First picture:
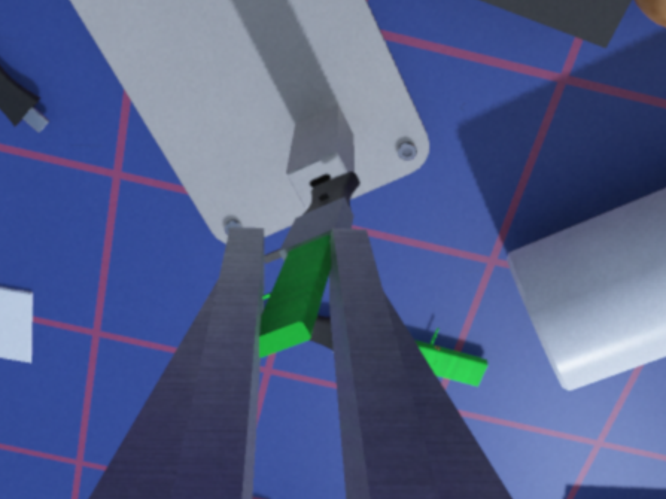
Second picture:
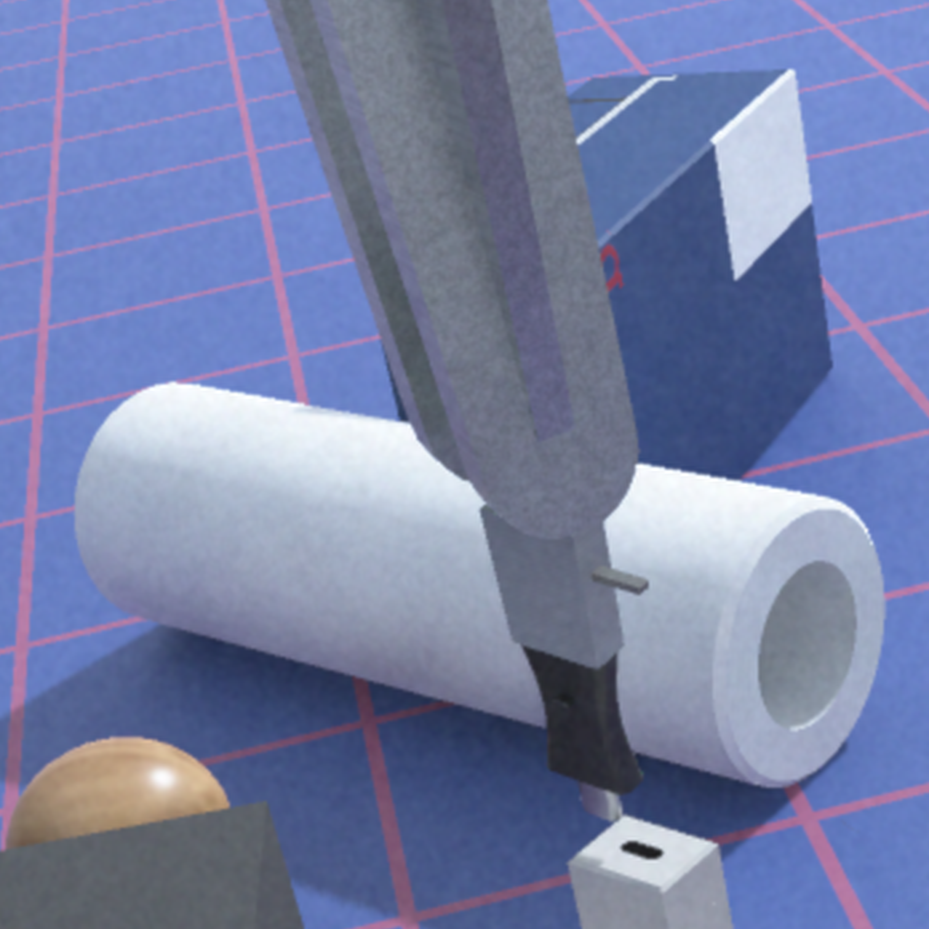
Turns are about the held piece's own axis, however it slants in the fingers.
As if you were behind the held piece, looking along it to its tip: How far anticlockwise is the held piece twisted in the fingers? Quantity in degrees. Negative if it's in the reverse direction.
29.2

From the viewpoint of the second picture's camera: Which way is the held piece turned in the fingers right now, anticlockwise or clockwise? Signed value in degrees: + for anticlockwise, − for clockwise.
29.2
